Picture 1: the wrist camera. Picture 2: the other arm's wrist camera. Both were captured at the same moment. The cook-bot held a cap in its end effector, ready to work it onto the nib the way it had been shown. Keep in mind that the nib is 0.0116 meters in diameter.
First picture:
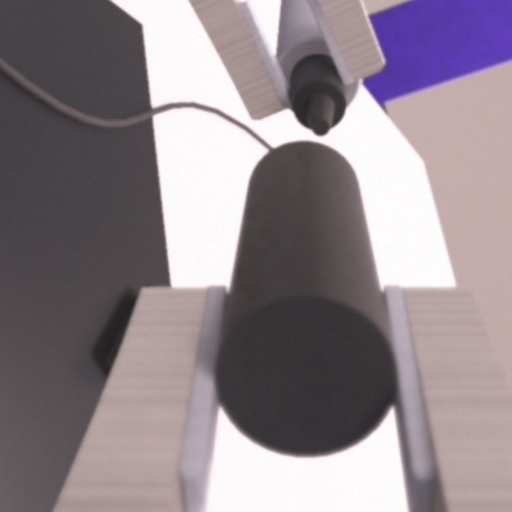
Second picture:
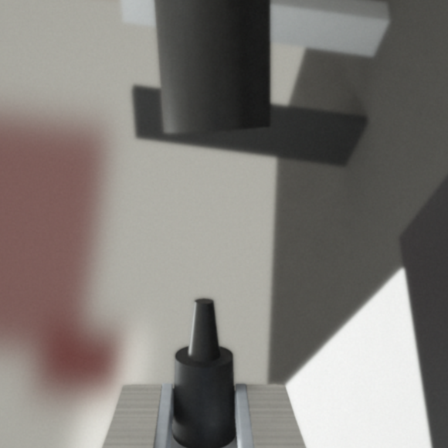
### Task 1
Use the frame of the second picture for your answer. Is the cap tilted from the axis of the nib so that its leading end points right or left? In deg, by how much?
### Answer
3° right
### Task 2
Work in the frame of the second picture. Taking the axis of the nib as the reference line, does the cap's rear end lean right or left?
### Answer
left
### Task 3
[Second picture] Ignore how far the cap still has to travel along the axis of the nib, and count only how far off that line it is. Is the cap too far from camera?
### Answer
No
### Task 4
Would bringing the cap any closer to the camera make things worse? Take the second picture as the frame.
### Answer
Yes
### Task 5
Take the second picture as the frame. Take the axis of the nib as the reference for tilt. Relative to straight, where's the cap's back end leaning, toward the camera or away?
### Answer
It's leaning toward the camera.
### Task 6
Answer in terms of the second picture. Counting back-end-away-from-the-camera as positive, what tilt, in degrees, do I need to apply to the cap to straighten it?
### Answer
6 degrees
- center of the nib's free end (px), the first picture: (320, 128)
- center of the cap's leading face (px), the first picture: (303, 193)
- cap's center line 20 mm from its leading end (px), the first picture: (304, 257)
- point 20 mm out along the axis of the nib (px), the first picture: (324, 181)
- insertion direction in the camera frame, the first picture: [0.02, -0.35, 0.94]
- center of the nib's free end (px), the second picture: (204, 300)
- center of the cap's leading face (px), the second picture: (217, 131)
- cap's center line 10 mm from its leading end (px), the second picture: (214, 60)
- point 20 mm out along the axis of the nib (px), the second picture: (204, 182)
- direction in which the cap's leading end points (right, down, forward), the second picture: [0.05, 0.95, 0.30]
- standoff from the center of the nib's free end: 28 mm
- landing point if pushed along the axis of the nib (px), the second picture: (216, 306)
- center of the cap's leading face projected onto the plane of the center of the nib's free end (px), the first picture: (302, 116)
